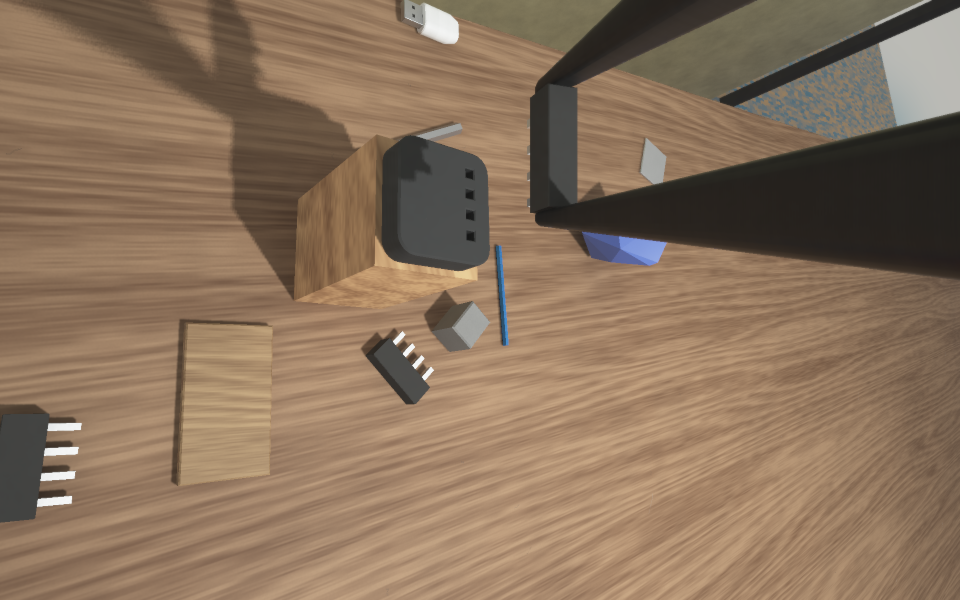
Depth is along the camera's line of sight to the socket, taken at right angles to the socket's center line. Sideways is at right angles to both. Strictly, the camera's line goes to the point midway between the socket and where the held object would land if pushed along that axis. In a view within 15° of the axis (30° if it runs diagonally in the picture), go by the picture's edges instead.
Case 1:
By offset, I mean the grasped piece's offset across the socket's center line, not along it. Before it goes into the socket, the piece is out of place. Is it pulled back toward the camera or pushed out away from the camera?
Pulled back
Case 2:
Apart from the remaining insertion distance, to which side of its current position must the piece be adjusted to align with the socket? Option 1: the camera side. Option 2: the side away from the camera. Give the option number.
2
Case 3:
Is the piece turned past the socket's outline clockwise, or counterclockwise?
counterclockwise
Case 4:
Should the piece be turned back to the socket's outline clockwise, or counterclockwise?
clockwise
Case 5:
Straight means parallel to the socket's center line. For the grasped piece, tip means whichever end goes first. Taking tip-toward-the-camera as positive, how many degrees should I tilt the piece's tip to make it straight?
21 degrees
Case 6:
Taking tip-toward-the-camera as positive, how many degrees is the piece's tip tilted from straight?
-21 degrees
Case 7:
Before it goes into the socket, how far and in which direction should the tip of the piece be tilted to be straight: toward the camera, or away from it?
21° toward the camera
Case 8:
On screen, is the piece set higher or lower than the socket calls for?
higher
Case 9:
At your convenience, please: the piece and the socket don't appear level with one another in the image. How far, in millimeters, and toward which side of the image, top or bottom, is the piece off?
Toward the top, 3.1 mm
